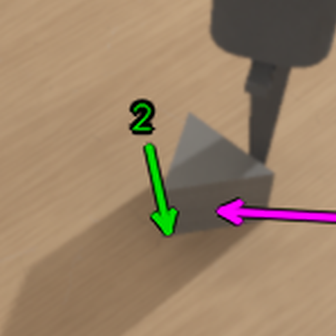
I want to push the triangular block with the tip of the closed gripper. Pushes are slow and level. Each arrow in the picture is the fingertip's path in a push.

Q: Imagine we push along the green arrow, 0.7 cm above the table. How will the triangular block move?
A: It slides, and turns counterclockwise by about 15° (seen from above).
